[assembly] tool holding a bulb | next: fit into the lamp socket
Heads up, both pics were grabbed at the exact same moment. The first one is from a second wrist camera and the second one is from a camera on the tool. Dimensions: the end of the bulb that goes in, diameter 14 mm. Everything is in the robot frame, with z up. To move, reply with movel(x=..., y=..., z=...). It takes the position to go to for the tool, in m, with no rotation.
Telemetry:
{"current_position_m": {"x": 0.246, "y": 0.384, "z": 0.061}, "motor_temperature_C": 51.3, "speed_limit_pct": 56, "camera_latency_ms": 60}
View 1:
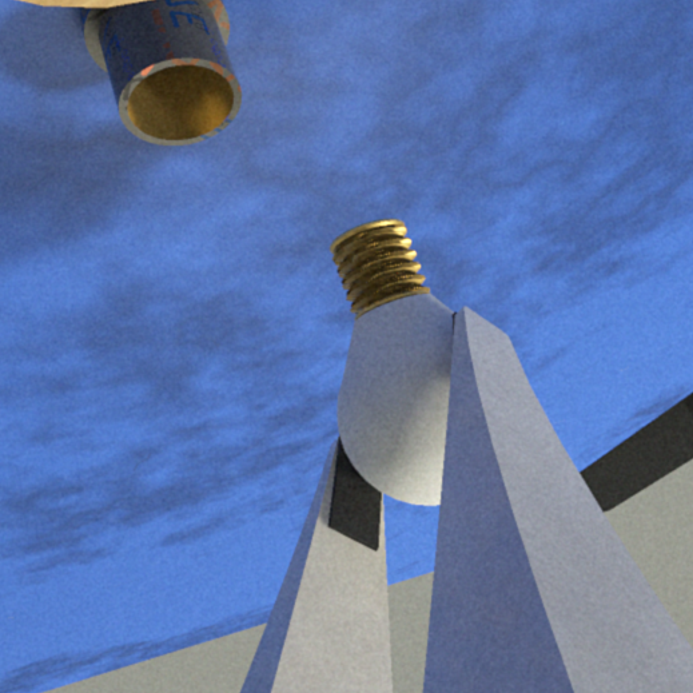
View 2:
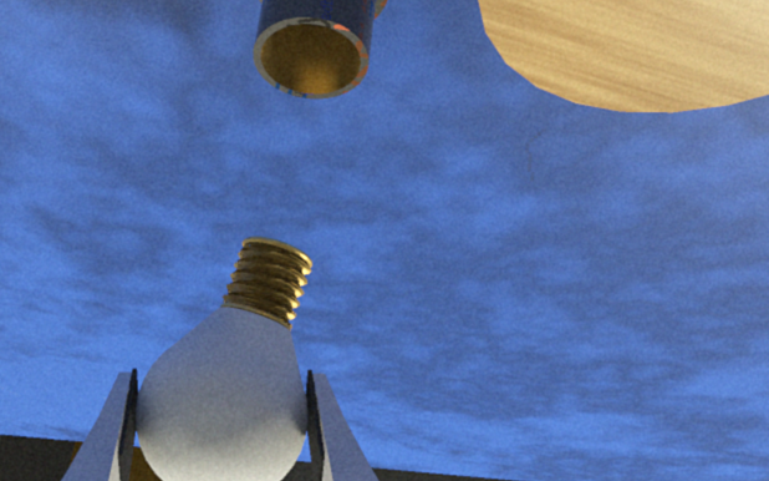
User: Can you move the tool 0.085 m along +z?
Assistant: movel(x=0.246, y=0.384, z=0.146)
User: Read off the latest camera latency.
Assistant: 60 ms
